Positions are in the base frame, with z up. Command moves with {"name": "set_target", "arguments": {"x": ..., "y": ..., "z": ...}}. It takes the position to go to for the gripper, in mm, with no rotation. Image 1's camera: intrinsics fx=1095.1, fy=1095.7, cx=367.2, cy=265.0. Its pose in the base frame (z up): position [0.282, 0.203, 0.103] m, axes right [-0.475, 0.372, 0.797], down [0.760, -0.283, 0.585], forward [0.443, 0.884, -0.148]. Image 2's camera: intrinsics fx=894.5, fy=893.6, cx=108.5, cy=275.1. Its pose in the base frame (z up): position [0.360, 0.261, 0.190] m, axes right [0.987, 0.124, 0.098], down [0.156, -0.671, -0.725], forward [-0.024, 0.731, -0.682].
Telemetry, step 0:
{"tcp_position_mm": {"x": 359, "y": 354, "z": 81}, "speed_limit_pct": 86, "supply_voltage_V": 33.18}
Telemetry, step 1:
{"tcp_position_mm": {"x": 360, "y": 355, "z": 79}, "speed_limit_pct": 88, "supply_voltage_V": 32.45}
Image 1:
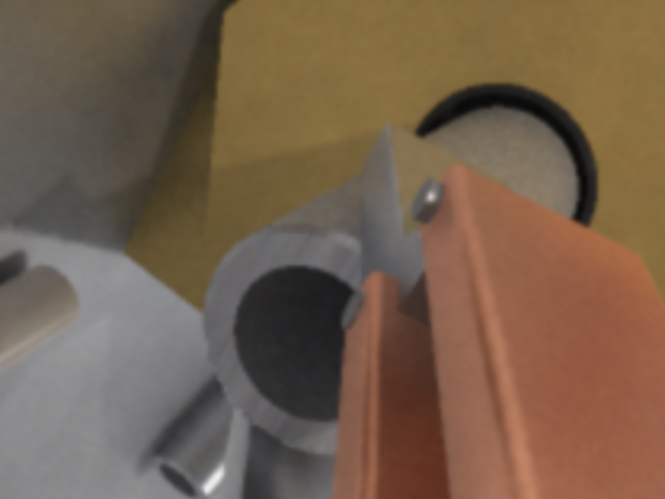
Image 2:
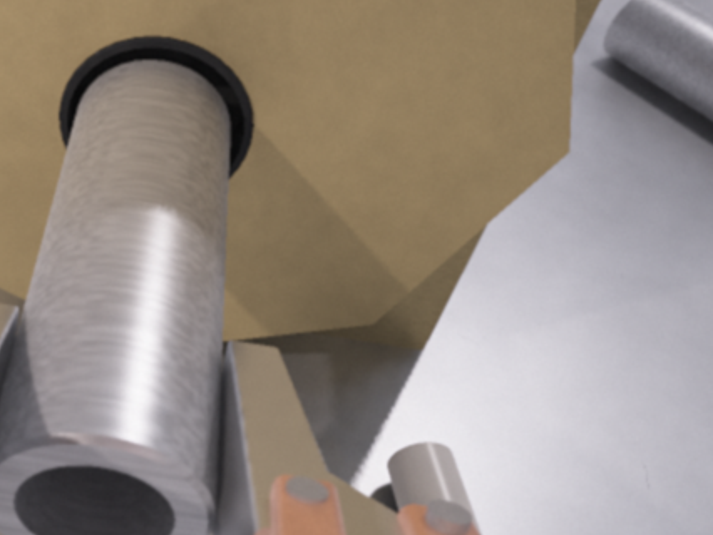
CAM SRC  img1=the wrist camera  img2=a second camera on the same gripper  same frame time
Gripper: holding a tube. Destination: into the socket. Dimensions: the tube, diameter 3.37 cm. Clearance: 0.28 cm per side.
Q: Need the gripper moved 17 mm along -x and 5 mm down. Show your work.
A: Now at {"x": 360, "y": 355, "z": 79}
Move by {"x": -17, "y": 0, "z": -5}
x: 360 - 17 = 343
y: 355 + 0 = 355
z: 79 - 5 = 74
Answer: {"name": "set_target", "arguments": {"x": 343, "y": 355, "z": 74}}
